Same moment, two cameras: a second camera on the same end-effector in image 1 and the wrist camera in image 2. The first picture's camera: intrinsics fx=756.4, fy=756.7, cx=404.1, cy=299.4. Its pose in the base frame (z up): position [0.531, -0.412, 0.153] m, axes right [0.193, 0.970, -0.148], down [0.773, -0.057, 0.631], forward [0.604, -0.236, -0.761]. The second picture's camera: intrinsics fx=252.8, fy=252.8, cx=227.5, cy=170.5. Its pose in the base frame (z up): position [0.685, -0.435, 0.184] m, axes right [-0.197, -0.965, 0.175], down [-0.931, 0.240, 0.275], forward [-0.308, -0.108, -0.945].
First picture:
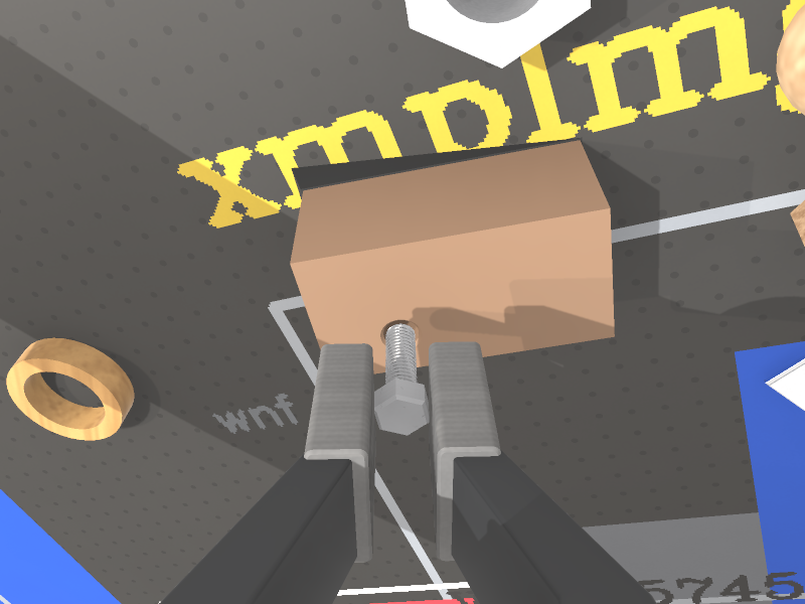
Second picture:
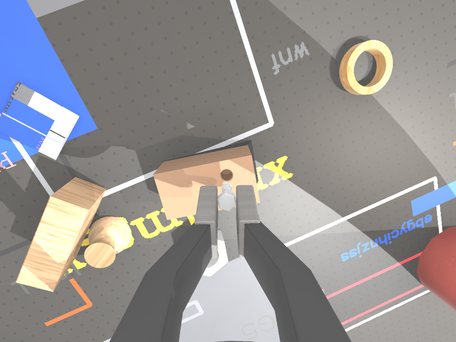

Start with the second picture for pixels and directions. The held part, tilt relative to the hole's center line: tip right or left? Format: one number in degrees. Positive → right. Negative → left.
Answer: 0.0
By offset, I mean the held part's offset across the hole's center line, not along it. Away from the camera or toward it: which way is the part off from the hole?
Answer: away
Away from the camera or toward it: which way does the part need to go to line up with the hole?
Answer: toward
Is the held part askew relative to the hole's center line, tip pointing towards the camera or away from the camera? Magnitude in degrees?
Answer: 0.0°
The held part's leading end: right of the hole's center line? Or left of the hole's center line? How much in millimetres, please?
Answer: right, 0.2 mm
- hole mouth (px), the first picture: [401, 335]
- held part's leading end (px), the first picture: [400, 334]
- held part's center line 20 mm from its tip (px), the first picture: [401, 406]
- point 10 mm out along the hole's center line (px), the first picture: [401, 367]
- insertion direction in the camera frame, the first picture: [-0.02, -0.61, 0.79]
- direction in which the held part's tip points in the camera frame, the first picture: [-0.02, -0.61, 0.79]
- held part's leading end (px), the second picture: [226, 186]
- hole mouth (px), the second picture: [226, 175]
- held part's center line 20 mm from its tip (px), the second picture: [226, 200]
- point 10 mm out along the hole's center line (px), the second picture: [226, 180]
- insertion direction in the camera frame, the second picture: [-0.01, -0.31, 0.95]
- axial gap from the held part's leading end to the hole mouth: 5.8 mm
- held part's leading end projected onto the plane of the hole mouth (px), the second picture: [226, 183]
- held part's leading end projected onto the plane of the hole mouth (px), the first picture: [400, 316]
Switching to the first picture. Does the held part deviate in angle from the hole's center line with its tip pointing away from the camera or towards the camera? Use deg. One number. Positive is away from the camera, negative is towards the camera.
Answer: 0.0
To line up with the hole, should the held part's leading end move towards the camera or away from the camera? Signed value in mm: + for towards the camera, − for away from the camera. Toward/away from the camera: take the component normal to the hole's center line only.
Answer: -5.3
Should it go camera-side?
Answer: No.
